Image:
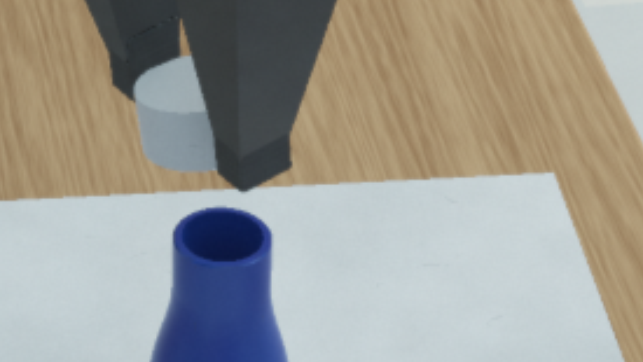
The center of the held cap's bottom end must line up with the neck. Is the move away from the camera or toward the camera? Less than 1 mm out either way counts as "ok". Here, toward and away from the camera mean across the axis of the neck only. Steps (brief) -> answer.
Bottom at (206, 141), neck at (222, 236)
Gap along the axis ≈ 21.0 mm
Pushed straight on, it lands at (204, 224)
Its miss has a component of 11.6 px away from the camera
Scale that way ≈ 3.04 px/mm
Offset = 11.6 / 3.04 = 3.8 mm
So: Toward
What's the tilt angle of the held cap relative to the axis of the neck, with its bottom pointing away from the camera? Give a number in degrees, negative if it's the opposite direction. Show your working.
If it were straight, the held cap would be seen about 54° from end-on
It's seen about 62° from end-on
Its top leans 62 - 54 = 8° away from the camera, so its bottom points toward the camera
So: -8
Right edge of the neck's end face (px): (270, 238)
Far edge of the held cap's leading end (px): (208, 112)
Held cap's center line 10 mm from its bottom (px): (200, 97)
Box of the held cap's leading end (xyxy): [143, 111, 270, 172]
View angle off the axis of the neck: 52°
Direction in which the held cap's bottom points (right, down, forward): [0.17, 0.91, 0.37]
